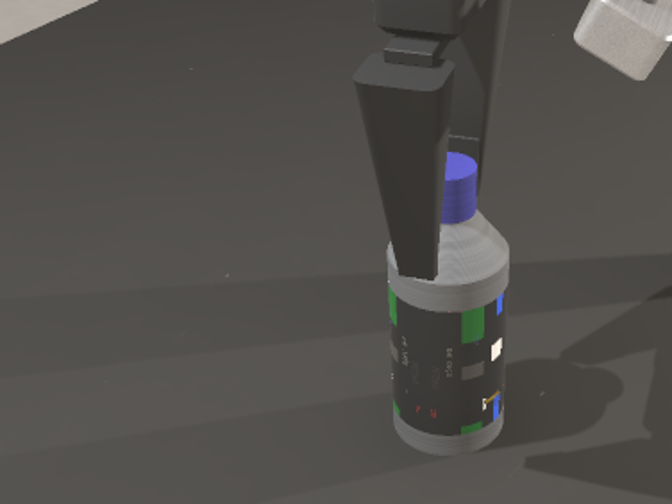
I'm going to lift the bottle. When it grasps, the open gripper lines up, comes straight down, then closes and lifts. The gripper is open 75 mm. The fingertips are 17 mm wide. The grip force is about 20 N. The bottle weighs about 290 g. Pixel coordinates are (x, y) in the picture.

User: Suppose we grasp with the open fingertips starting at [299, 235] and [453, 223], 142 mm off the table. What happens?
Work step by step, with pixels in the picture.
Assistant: Way in: a finger hits the bottle at [456, 180].
Answer: A finger hits the bottle on the way in.
